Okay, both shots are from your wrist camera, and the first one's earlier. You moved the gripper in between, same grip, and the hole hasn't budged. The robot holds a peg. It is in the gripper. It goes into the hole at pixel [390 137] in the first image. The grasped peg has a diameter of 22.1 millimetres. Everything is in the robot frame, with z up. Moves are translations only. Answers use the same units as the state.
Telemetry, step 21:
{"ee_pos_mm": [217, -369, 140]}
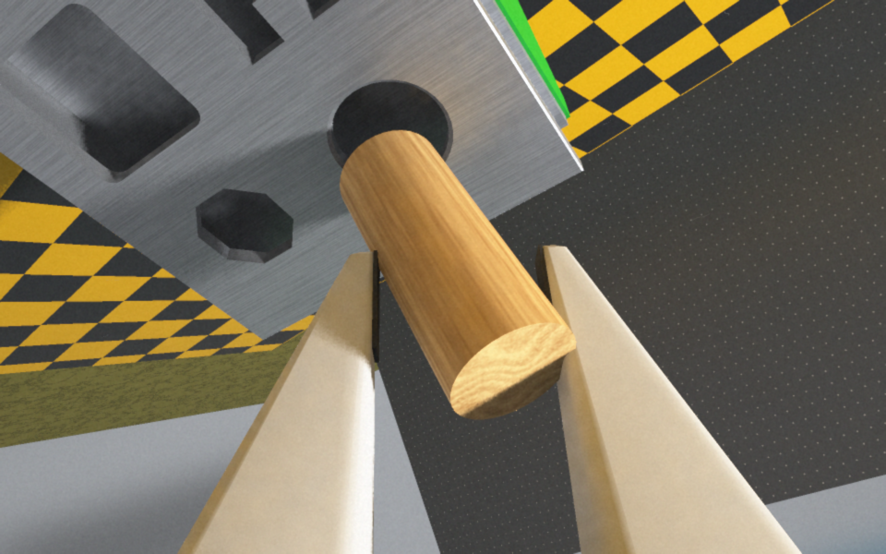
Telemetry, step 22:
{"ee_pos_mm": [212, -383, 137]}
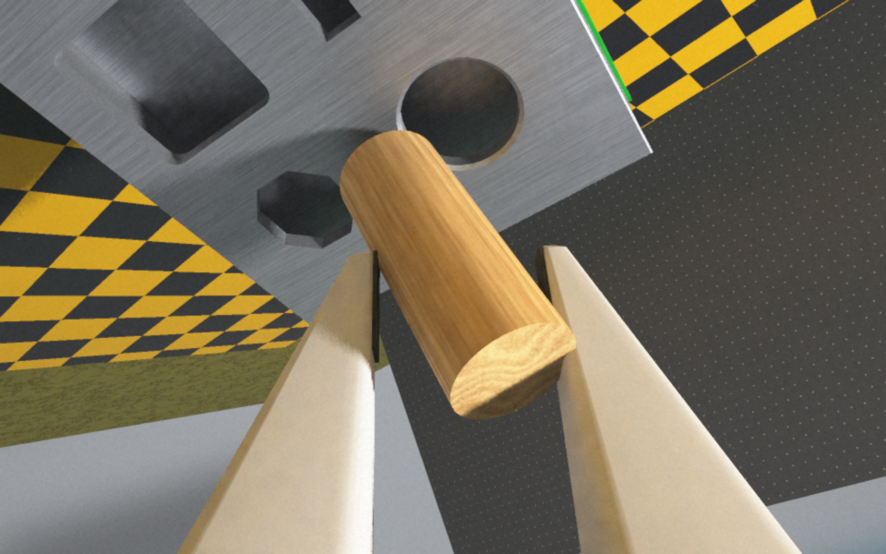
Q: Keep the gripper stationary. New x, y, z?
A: [212, -383, 137]
